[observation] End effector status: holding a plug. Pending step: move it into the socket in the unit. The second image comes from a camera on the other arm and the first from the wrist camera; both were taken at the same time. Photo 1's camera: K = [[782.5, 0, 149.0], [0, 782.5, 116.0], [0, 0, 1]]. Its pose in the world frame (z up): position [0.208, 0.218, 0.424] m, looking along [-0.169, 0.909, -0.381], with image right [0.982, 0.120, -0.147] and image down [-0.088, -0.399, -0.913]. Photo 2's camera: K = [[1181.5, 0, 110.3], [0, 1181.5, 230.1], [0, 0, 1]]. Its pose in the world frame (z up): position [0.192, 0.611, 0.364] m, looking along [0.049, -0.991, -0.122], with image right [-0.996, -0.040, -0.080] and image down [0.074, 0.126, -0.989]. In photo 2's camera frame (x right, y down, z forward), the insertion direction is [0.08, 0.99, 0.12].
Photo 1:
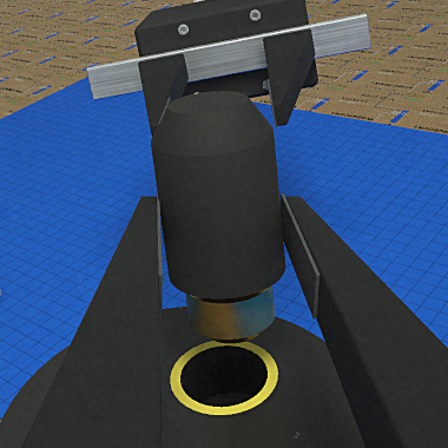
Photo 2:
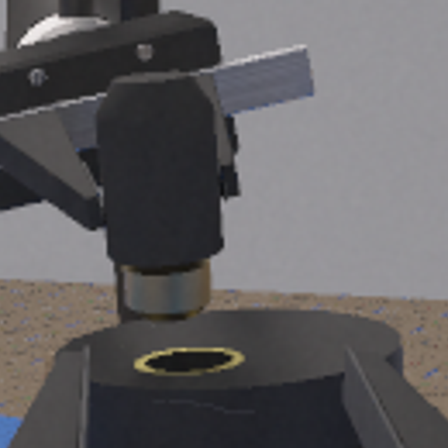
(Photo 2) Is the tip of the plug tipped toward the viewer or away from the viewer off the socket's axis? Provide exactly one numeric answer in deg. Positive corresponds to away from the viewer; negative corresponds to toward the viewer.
7

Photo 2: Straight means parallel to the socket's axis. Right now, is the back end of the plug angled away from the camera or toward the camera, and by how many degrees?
Toward the camera, 7 degrees

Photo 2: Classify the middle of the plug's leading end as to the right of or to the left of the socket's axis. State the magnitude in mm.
3.3 mm left

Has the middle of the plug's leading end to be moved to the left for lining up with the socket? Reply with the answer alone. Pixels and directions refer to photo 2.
no

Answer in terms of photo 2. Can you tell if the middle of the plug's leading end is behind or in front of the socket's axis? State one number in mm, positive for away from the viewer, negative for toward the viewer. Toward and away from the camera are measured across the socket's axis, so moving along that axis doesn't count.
-2.0

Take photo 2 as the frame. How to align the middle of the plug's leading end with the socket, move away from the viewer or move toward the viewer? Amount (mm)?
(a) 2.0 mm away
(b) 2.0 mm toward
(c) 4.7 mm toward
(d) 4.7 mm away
a
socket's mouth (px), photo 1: (223, 374)
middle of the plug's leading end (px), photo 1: (233, 326)
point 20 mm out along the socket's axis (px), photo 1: (213, 301)
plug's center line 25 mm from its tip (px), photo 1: (221, 221)
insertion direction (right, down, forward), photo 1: [0.15, 0.91, 0.38]
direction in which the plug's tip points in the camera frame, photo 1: [0.13, 0.95, 0.27]
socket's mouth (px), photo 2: (189, 360)
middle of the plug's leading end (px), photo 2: (170, 312)
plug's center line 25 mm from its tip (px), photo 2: (161, 200)
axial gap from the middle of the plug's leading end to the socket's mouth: 11.5 mm
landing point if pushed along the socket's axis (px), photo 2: (174, 363)
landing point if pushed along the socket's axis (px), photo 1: (238, 368)
